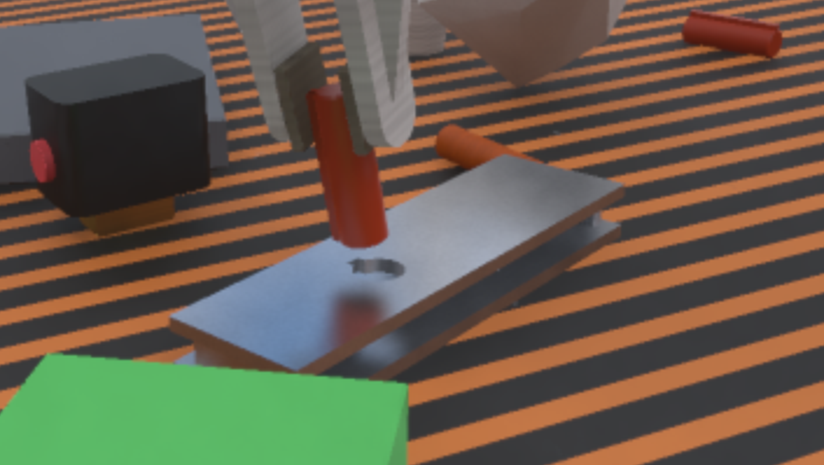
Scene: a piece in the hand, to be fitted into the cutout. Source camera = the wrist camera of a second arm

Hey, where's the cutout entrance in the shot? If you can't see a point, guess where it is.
(378, 269)
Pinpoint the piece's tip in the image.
(365, 239)
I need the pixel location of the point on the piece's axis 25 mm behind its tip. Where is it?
(340, 101)
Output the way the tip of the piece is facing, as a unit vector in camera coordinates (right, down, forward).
[0.20, 0.90, 0.39]
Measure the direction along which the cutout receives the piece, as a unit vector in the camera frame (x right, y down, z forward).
[0.04, 0.90, 0.43]
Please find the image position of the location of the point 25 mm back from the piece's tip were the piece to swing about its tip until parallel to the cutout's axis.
(364, 100)
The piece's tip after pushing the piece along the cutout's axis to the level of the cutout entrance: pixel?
(365, 269)
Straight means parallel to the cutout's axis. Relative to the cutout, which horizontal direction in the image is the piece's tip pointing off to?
Right
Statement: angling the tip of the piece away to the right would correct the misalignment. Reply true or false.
false
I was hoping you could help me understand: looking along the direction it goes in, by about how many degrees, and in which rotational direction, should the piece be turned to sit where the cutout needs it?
19° clockwise
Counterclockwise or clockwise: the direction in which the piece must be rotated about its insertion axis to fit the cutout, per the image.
clockwise
